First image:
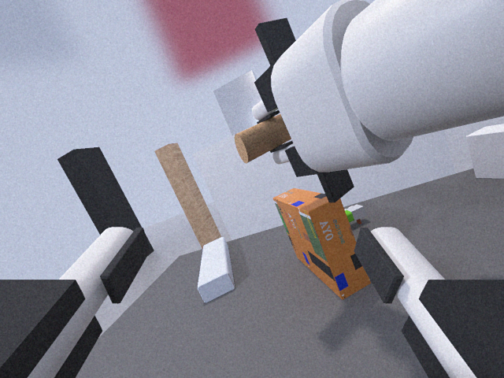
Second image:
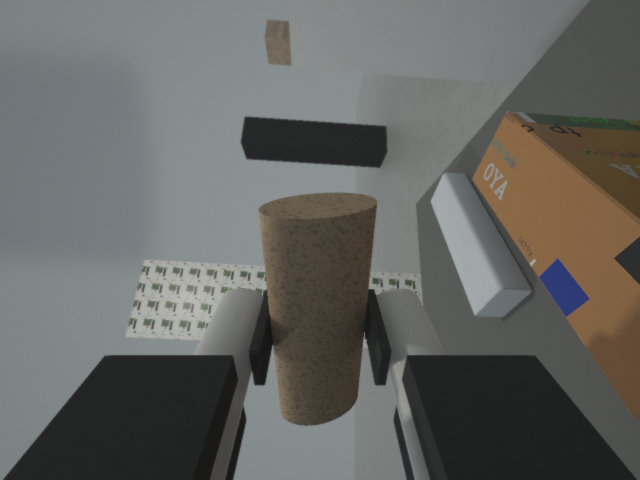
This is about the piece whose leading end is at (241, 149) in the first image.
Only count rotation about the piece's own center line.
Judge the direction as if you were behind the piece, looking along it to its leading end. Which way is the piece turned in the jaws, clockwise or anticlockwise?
anticlockwise
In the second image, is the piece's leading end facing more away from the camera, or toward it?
away
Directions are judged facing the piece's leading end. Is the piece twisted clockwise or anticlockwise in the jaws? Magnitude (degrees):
clockwise, 17°
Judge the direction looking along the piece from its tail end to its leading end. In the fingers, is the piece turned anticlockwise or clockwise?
anticlockwise
